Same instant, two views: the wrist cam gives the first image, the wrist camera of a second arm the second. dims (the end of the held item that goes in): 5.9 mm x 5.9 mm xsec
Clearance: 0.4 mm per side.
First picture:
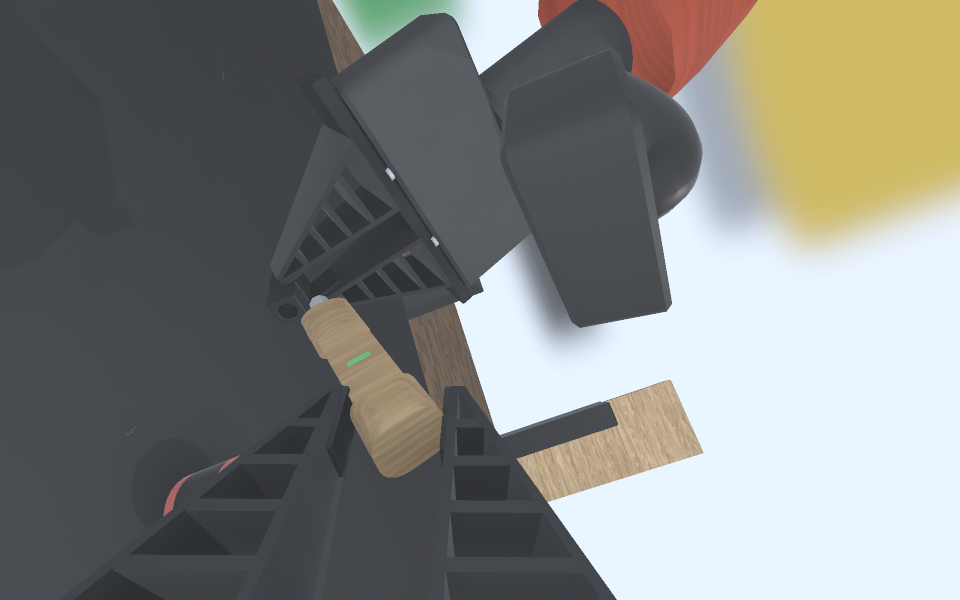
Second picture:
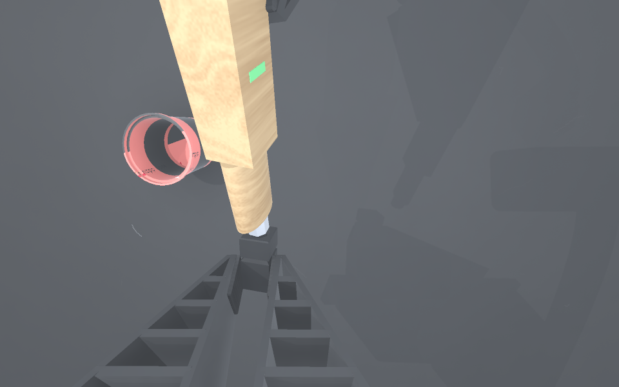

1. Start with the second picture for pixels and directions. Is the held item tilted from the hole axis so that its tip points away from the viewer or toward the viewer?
away
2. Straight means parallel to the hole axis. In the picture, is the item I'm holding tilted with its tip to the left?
No
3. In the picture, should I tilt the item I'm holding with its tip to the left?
Yes
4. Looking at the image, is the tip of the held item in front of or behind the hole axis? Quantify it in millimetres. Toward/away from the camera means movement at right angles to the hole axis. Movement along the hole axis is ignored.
16 mm in front
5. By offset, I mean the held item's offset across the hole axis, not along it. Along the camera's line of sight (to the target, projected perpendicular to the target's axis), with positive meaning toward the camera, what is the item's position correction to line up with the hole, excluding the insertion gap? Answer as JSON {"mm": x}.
{"mm": -16}
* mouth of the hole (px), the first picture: (287, 311)
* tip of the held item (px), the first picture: (319, 303)
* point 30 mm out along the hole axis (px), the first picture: (281, 369)
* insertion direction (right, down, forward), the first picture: [-0.28, -0.57, 0.77]
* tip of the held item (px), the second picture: (258, 228)
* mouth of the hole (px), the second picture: (259, 232)
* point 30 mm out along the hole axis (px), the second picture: (257, 149)
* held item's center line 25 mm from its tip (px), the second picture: (245, 156)
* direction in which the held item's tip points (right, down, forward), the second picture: [-0.01, 0.74, 0.67]
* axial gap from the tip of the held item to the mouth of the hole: 11 mm
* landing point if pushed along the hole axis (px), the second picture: (258, 259)
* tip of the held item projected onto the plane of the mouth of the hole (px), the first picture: (319, 285)
